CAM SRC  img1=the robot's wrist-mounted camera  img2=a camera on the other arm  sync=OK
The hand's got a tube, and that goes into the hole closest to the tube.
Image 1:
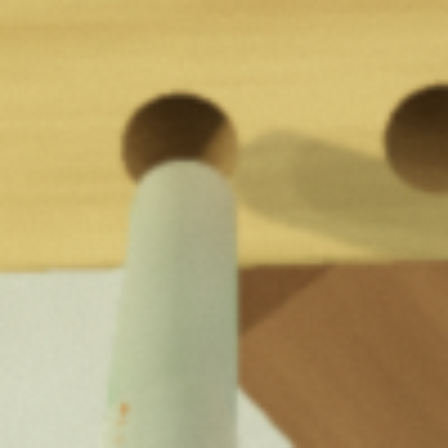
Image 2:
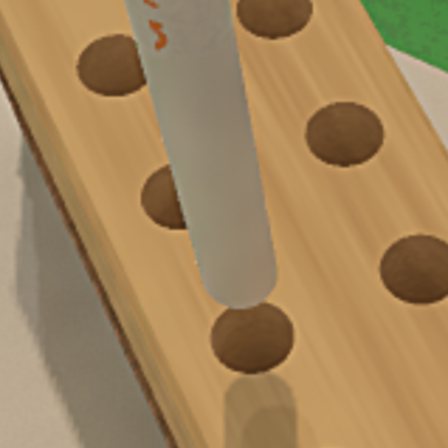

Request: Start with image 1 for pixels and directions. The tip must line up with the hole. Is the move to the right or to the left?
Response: Left

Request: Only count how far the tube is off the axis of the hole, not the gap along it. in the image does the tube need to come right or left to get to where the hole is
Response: left

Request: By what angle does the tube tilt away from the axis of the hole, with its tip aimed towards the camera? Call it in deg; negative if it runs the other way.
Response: 0
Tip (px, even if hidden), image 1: (185, 206)
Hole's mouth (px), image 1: (179, 148)
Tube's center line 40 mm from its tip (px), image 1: (170, 433)
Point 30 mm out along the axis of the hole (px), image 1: (170, 282)
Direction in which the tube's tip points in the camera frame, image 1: [0.01, -0.26, 0.97]
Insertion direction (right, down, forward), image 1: [0.00, -0.25, 0.97]
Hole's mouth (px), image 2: (252, 336)
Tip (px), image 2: (241, 279)
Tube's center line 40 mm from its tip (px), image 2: (183, 28)
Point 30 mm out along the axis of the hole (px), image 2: (219, 190)
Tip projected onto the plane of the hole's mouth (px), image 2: (254, 341)
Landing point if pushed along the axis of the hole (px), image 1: (188, 148)

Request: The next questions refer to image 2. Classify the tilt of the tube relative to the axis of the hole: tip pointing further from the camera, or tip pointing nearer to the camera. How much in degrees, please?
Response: 0 deg

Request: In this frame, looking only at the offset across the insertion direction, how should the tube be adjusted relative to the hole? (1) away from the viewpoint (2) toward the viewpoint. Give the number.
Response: 1

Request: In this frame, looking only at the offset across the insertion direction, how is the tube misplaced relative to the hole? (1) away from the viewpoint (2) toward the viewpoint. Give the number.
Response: 2
